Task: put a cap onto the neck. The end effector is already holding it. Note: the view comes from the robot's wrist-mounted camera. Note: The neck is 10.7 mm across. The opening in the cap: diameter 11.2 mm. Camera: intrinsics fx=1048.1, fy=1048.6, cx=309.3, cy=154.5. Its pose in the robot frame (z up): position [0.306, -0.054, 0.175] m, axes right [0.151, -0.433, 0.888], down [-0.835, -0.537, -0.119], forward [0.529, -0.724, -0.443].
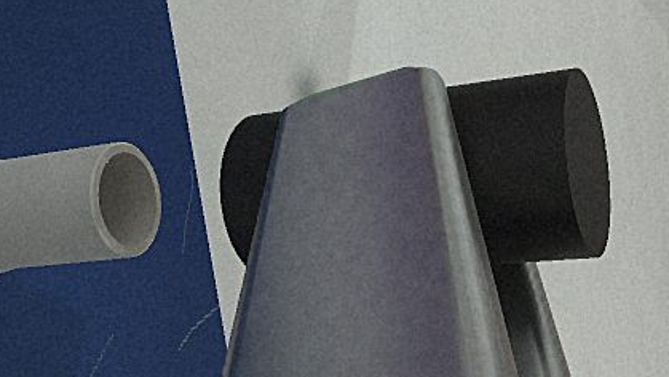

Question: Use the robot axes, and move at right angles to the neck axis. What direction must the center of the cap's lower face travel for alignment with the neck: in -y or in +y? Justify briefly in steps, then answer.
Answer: Move down in the image ≈ -1.2 mm, along [-0.83, -0.56, 0.00]
Move away from the camera ≈ -1.8 mm, along [0.56, -0.83, 0.00]
y: -1.2 × -0.56 + -1.8 × -0.83 = 2.2 mm
Final answer: +y
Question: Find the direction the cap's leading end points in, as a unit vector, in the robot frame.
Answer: [0.01, 0.00, -1.00]
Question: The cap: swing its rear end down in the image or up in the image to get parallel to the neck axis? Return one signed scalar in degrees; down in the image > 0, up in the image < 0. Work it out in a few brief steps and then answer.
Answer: Leading end at (261, 196)
20 mm back along its center line: (480, 173)
If it were straight, that would be at (481, 170)
The difference has a component of 2.6 px down in the image
At about 12.64 px/mm, that's 2.6 / 12.64 = 0.2 mm
Its rear end leans asin(0.2 / 20) = 1° that way, so its leading end points up in the image
Final answer: -1
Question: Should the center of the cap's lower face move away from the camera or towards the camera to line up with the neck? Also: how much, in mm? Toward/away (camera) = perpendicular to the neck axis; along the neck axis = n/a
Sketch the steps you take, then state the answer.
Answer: Leading end at (261, 196), neck at (128, 199)
Gap along the axis ≈ 12.9 mm
Pushed straight on, it lands at (141, 210)
Its miss has a component of 11.3 px away from the camera
Scale that way ≈ 6.46 px/mm
Offset = 11.3 / 6.46 = 1.7 mm
Final answer: Towards, 1.7 mm
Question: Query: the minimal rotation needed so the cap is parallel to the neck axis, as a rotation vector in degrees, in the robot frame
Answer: [0, 1, 0]
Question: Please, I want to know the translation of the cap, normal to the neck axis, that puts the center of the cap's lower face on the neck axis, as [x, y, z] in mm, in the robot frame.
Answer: [0.0, 2.1, 0.0]
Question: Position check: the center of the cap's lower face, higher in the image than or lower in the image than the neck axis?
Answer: Lower
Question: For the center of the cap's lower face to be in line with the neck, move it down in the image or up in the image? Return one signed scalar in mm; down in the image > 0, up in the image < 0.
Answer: -1.2
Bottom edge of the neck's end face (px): (135, 256)
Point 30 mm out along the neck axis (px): (436, 161)
